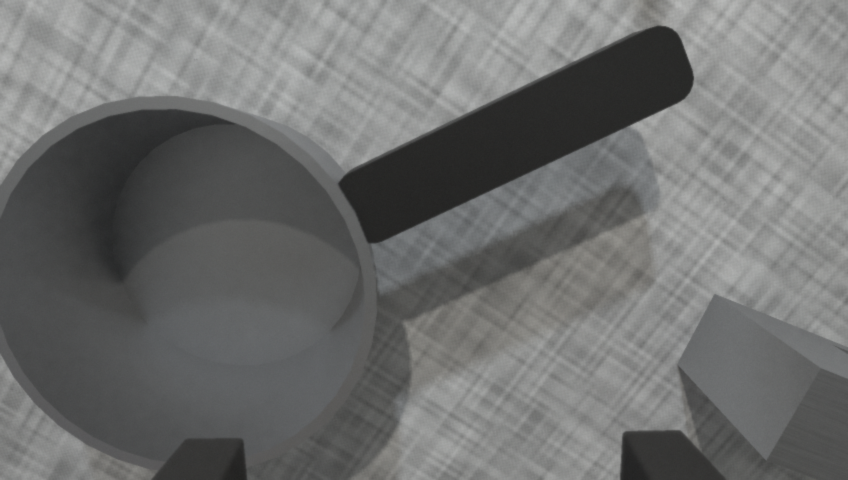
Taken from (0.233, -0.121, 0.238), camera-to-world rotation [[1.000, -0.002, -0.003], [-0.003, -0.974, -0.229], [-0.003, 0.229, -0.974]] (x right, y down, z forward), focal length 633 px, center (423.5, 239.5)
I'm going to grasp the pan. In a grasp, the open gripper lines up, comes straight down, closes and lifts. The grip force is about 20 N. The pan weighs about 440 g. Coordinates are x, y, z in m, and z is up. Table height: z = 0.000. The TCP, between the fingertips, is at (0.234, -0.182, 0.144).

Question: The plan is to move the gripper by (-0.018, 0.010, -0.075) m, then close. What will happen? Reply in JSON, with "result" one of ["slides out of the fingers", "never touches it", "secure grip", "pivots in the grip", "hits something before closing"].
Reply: {"result": "never touches it"}

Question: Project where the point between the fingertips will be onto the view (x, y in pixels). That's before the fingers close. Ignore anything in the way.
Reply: (366, 280)
